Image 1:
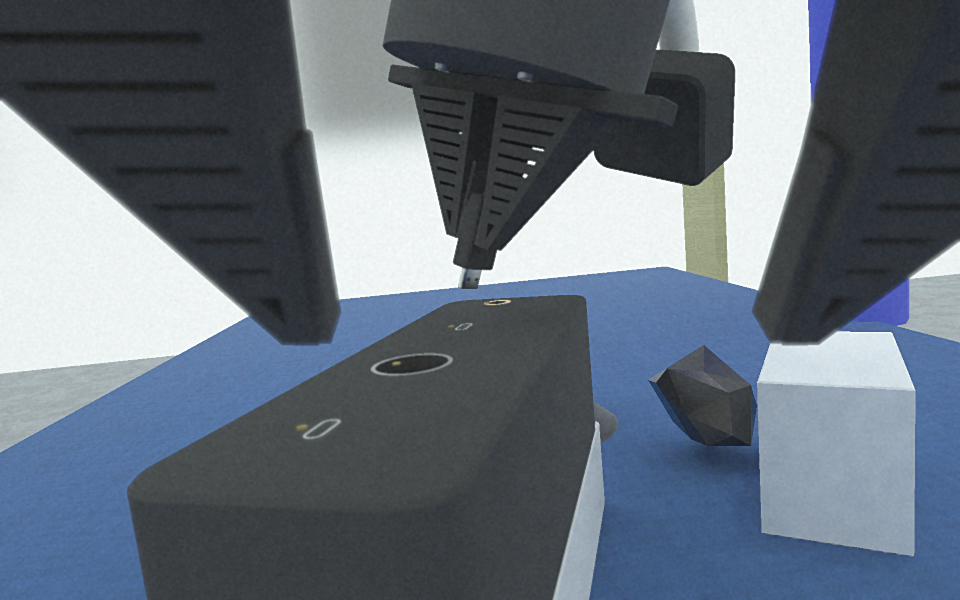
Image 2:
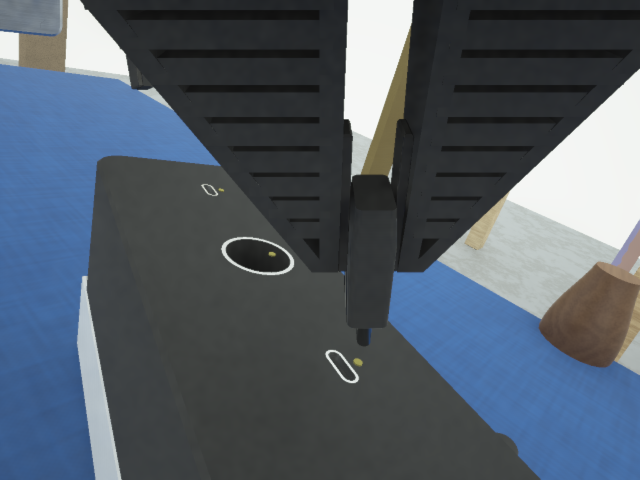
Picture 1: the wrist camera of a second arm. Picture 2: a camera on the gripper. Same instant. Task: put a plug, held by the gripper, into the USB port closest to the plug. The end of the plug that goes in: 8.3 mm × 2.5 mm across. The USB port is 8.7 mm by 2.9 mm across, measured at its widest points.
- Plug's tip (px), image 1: (467, 288)
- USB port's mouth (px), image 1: (463, 326)
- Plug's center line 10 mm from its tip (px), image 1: (474, 258)
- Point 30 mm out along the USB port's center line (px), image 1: (454, 233)
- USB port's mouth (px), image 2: (341, 365)
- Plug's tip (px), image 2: (362, 330)
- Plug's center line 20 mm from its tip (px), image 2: (368, 245)
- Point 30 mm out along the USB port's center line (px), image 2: (390, 240)
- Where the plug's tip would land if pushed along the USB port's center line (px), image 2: (343, 378)
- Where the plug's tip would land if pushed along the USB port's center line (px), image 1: (471, 324)

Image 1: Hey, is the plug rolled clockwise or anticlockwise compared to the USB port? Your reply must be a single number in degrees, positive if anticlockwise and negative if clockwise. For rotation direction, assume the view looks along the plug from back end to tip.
-29

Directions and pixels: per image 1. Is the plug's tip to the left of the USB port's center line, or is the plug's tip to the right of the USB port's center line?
Right

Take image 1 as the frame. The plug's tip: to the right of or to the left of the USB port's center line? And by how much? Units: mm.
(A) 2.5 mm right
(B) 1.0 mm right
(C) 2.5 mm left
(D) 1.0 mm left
A

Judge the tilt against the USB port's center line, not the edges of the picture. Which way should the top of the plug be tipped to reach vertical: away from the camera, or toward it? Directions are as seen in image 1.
away

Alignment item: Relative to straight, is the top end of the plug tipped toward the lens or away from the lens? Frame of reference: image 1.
The top end is tipped 5° toward the lens.

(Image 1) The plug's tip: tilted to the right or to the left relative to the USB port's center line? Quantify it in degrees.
18 deg left

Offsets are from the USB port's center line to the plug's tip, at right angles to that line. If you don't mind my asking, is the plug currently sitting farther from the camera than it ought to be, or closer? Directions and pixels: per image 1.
farther

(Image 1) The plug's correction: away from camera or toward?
Toward the camera.
